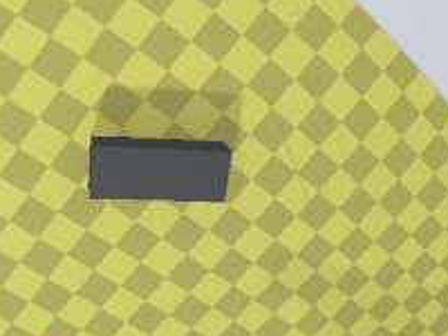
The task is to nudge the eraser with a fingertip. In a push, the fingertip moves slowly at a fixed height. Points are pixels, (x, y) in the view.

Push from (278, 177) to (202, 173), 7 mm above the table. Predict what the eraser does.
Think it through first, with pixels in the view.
In the view, it goes mostly left.
The center of mass is at (158, 169).
The push's line passes through the center of mass.
Pushing left, through the center of mass, slides it with almost no turn.
Answer: It slides along with almost no turn.
